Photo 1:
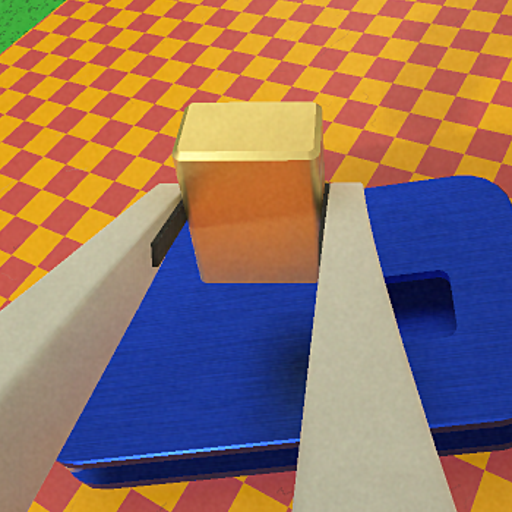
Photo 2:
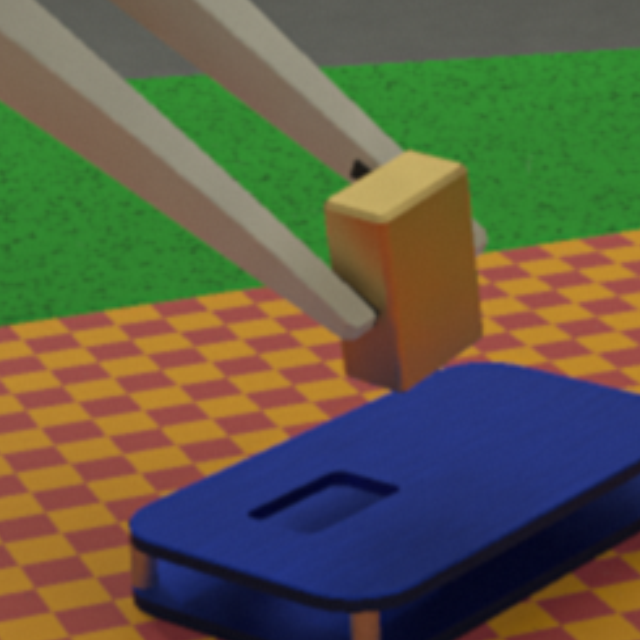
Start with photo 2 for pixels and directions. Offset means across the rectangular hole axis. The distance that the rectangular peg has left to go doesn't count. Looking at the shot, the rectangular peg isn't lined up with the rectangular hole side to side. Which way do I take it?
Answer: Left
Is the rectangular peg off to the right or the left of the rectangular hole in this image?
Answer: The right
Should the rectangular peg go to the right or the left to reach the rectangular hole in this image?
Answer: The left
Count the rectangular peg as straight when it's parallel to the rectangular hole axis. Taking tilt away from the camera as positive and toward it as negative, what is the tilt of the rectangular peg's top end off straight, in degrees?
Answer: -9°
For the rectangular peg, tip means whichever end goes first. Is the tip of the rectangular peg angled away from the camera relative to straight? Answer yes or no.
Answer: yes
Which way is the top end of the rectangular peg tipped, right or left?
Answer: It's tipped left.
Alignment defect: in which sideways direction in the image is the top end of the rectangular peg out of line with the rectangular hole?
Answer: Left
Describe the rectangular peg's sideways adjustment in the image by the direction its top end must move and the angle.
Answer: Right, 5°
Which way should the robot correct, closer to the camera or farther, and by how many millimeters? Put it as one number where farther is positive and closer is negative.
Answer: -16.5 mm
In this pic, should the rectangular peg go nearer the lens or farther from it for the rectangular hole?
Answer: Nearer
